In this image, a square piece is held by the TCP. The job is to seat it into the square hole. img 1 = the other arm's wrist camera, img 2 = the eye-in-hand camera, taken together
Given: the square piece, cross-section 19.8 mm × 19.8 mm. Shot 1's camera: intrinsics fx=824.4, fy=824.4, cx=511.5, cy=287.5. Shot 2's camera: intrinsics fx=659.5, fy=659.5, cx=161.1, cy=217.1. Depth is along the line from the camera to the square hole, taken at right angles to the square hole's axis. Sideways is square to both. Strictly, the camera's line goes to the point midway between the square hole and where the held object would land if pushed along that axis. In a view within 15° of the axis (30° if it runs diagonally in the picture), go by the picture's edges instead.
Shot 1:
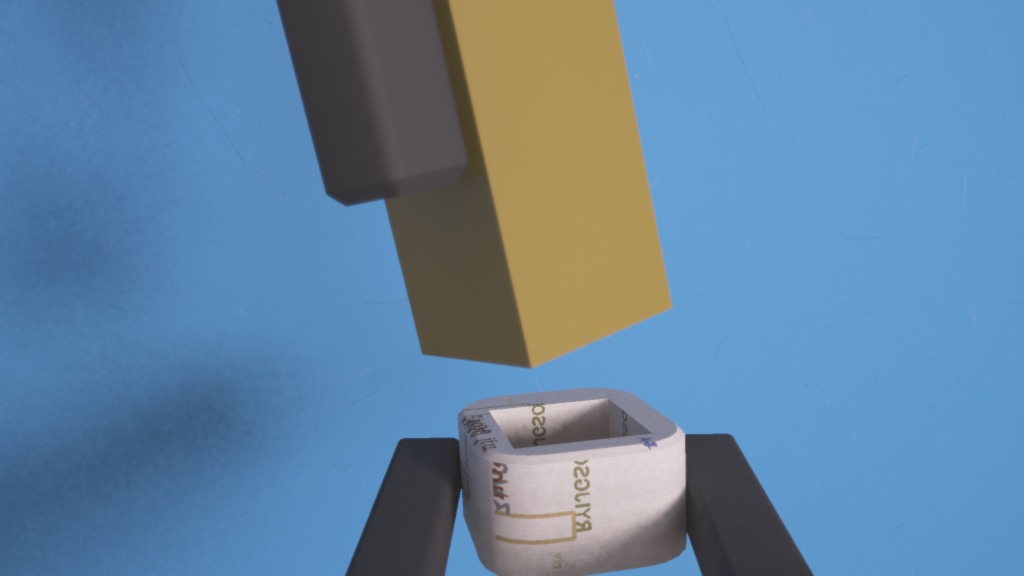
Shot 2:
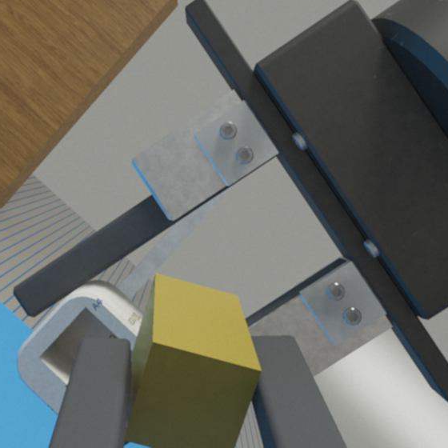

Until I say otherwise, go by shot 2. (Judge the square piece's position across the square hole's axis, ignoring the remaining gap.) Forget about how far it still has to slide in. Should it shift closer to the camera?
No
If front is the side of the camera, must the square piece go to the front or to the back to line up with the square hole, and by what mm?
To the back, 28.2 mm.
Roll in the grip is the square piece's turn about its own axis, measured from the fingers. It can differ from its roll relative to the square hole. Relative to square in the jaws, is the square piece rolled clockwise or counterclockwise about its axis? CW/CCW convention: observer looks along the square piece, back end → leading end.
clockwise
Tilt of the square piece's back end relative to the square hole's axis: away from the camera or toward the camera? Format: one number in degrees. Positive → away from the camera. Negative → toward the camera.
2
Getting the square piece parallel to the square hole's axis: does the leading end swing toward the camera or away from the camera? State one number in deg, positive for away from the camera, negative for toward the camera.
2
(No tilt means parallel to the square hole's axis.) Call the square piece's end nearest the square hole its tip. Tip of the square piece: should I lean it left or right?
Right.
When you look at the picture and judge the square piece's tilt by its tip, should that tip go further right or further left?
The tip should go further right.
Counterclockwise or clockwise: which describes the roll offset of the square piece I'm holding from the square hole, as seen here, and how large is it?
Counterclockwise, 26°.
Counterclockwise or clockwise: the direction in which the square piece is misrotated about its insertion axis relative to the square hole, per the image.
counterclockwise
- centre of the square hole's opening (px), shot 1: (565, 421)
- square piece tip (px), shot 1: (544, 331)
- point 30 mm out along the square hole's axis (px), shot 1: (557, 222)
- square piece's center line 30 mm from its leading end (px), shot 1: (483, 53)
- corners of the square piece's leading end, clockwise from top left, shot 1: (422, 354), (553, 304), (672, 307), (531, 368)
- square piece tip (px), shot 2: (184, 322)
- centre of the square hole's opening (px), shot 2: (88, 357)
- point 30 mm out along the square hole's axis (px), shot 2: (56, 399)
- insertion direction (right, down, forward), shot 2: [0.14, -0.11, 0.98]
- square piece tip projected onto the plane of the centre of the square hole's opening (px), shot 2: (192, 302)
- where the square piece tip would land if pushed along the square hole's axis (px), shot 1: (551, 506)
